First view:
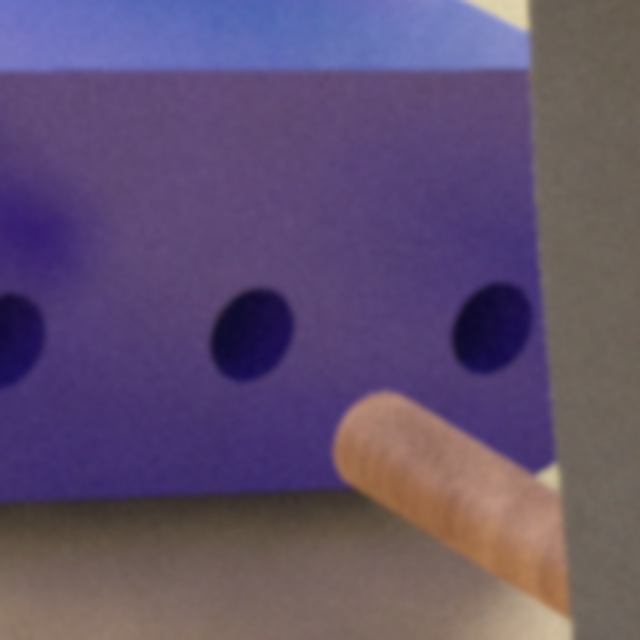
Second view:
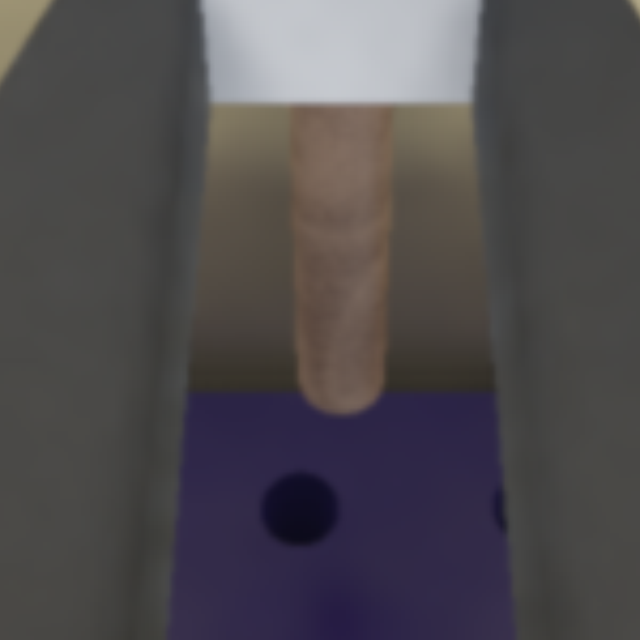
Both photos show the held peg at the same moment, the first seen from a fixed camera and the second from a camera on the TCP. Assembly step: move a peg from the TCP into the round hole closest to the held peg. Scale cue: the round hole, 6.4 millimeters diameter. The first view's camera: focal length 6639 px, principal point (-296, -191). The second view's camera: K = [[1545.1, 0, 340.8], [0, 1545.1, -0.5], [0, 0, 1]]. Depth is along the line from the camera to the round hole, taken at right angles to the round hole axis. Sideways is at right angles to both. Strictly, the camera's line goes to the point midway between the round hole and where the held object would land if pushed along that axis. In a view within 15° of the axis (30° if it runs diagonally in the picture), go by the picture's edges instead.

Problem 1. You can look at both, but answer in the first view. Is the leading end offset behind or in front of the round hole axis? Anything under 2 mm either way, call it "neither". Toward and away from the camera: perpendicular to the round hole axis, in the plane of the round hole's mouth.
In front
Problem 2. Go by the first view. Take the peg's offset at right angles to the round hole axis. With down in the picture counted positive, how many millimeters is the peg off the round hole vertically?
1.5 mm
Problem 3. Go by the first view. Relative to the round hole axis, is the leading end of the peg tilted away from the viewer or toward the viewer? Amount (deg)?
0 degrees
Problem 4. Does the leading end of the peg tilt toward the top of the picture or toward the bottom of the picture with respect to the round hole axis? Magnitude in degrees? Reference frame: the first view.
0 degrees
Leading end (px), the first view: (376, 440)
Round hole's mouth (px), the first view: (252, 334)
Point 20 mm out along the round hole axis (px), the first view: (429, 442)
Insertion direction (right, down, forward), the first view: [-0.47, -0.26, 0.85]
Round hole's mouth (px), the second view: (300, 508)
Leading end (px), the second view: (341, 375)
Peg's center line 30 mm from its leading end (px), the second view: (341, 88)
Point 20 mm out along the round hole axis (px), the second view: (294, 369)
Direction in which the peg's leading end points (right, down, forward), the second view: [0.00, 0.72, 0.69]
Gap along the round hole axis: 19.2 mm
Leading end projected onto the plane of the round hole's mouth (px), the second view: (341, 508)
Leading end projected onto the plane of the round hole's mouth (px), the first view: (208, 336)
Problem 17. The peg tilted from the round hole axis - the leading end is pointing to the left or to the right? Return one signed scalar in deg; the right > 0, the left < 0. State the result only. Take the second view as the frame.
0
